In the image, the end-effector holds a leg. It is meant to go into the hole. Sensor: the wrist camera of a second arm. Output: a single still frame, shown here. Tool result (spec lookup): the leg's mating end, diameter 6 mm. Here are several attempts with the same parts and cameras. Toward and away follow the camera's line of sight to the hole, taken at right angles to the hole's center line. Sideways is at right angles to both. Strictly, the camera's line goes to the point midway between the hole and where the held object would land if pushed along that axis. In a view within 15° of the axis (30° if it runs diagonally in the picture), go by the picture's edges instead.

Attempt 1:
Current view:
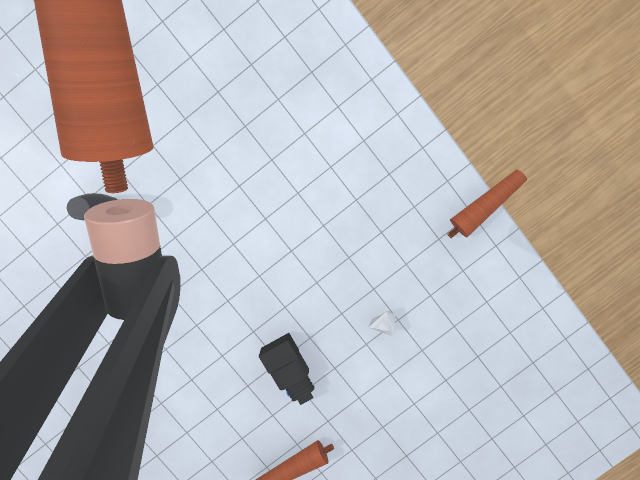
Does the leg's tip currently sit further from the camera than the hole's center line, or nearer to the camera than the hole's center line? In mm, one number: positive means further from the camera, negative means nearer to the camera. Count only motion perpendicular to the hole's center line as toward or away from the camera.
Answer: +0.4
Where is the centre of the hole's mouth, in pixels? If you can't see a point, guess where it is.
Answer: [119, 209]
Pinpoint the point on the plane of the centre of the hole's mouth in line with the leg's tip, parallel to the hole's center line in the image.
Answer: [120, 209]
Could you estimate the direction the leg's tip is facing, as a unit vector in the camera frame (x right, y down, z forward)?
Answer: [-0.02, 0.90, 0.43]

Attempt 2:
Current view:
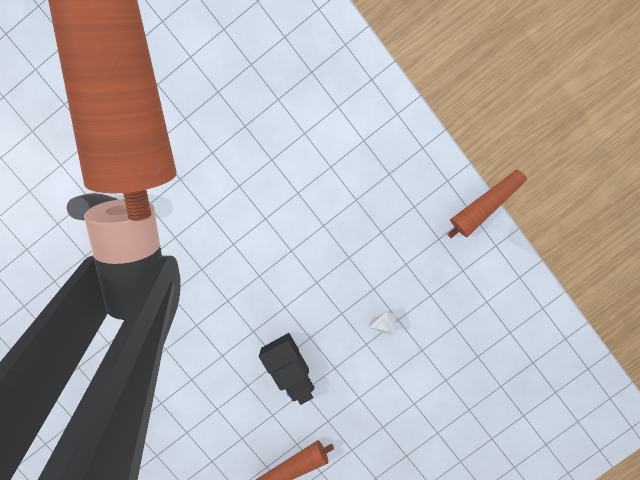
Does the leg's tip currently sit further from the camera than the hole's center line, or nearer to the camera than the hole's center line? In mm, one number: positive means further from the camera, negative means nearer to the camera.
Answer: -7.6
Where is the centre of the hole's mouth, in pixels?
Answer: [119, 209]
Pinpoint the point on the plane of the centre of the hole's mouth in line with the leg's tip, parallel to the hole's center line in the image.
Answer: [140, 217]
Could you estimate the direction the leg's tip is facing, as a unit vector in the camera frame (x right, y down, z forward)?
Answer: [0.01, 0.89, 0.46]
